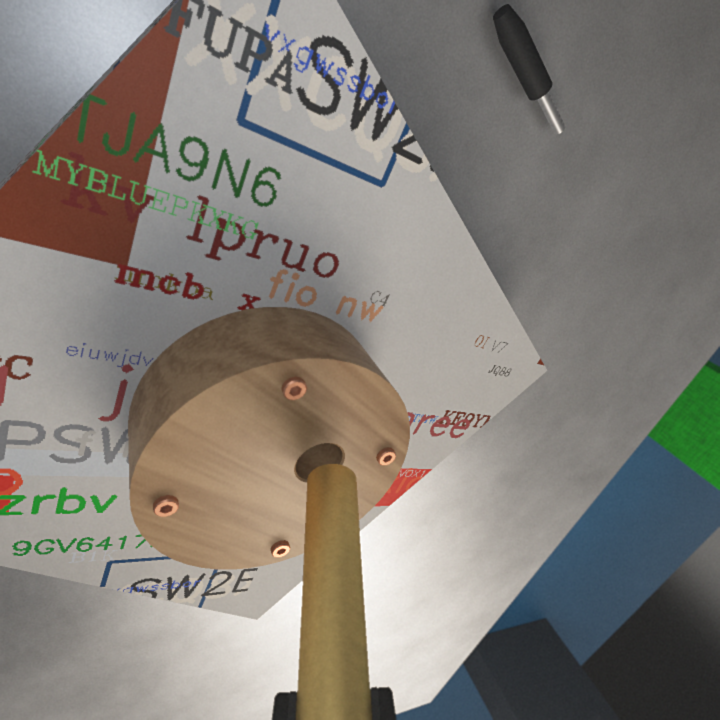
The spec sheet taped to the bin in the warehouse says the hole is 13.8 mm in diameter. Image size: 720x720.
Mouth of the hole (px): [320, 463]
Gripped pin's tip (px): [332, 480]
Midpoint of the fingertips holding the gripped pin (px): [333, 694]
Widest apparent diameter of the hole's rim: 50 px
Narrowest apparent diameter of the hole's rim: 32 px
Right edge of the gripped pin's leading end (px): [355, 475]
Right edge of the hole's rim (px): [342, 452]
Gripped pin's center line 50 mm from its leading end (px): [334, 703]
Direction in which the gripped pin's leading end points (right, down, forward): [-0.05, -0.56, 0.82]
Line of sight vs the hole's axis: 50°
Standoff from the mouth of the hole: 7 mm
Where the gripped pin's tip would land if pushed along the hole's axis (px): [323, 462]
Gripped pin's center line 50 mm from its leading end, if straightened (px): [425, 680]

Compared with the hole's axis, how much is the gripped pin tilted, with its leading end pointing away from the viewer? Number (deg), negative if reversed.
6

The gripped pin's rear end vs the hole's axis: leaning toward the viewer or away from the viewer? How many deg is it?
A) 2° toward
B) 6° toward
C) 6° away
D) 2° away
B

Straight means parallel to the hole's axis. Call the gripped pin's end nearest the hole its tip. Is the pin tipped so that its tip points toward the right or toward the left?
Its tip points toward the right.
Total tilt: 20°
